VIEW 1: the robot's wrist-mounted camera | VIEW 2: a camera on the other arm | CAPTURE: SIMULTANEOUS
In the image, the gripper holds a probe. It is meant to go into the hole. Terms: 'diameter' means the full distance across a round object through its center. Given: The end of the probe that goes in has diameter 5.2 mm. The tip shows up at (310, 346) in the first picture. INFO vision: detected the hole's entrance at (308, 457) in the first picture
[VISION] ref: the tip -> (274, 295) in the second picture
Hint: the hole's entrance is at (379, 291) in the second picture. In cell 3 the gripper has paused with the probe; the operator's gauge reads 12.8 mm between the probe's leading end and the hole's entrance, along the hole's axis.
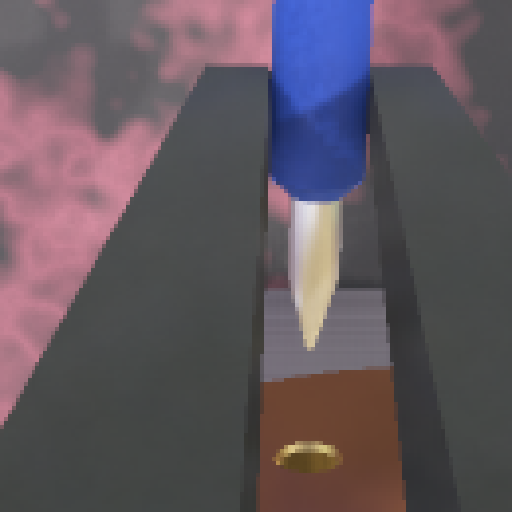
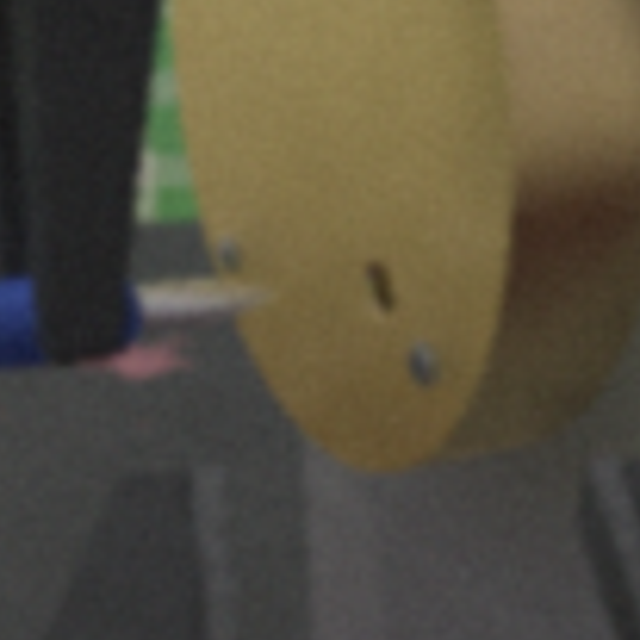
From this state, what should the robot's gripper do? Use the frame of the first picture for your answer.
Swing the probe's back end 3.0° farther from the camera, pivoting on its tip. Shift the probe 2 mm farther from the camera. Then guide it straight in.
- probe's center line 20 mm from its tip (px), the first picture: (317, 158)
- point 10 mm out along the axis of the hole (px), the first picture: (308, 366)
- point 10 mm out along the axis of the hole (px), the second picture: (298, 305)
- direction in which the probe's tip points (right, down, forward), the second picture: [0.96, -0.12, 0.25]
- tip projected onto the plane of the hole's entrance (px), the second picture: (378, 276)
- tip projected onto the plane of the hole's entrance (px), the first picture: (309, 464)
